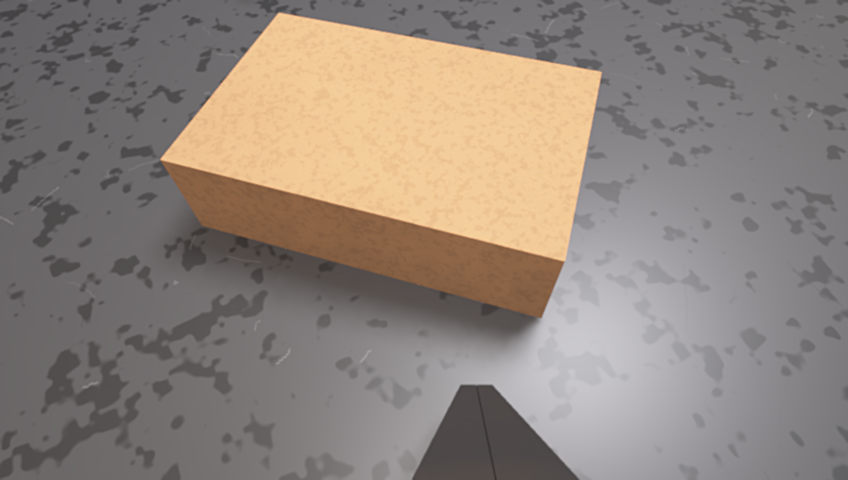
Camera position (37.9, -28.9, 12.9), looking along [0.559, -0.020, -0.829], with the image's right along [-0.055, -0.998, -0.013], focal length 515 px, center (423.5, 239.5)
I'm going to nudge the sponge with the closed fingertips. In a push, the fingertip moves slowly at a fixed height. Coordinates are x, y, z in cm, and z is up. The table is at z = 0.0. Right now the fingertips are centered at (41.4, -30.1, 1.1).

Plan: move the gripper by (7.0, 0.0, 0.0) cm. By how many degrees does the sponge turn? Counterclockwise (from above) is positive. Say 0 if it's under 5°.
22
